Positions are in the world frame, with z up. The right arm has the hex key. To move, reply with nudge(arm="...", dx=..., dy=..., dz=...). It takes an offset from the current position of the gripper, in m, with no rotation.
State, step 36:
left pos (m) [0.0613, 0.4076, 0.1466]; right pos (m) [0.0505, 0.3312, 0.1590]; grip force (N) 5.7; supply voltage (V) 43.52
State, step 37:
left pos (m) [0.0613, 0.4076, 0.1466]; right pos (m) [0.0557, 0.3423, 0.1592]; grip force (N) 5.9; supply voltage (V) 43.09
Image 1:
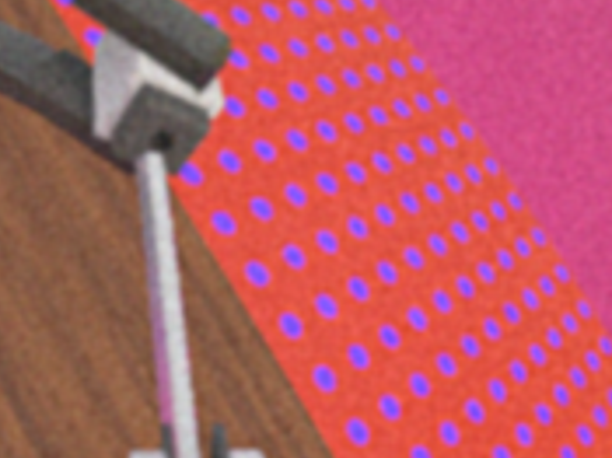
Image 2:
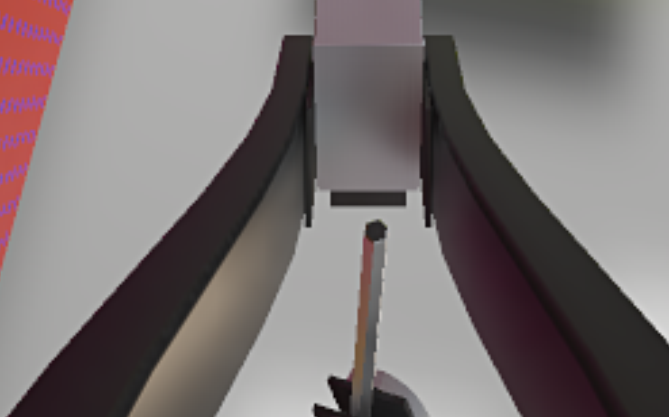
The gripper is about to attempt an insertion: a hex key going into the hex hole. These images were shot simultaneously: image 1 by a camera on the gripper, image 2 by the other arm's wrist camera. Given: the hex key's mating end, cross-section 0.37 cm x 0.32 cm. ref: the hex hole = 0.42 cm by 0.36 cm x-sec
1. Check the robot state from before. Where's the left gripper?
[0.0613, 0.4076, 0.1466]
